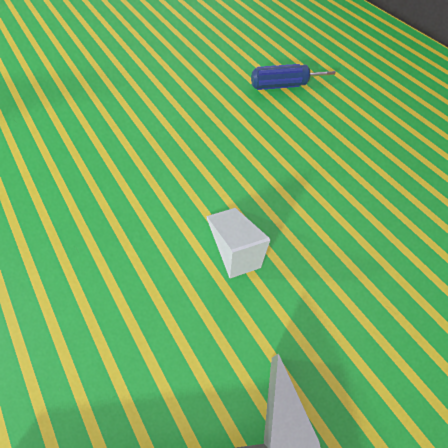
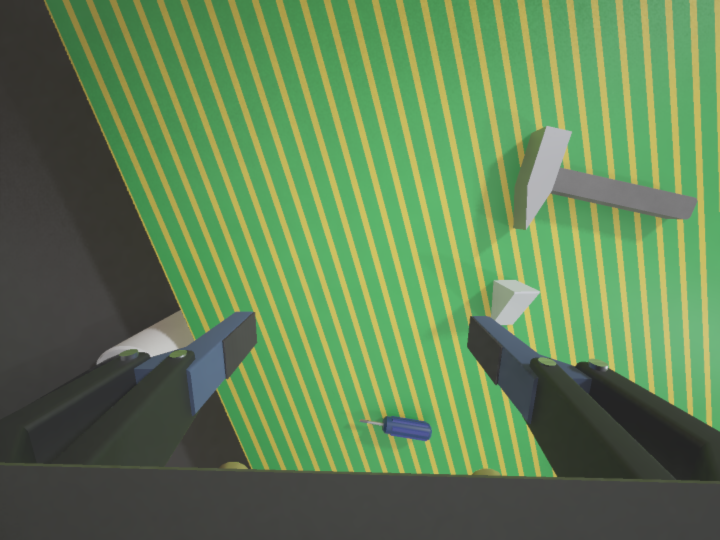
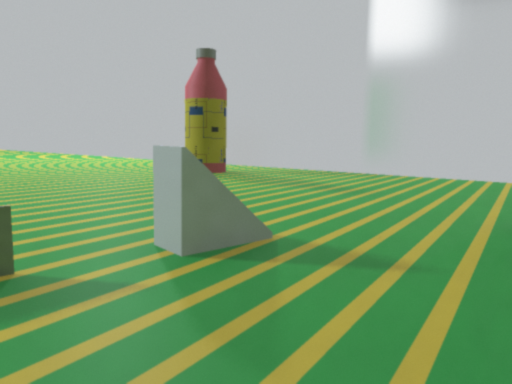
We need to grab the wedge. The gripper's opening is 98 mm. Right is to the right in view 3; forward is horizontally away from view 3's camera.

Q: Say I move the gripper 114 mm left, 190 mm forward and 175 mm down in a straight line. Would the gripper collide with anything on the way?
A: Yes.
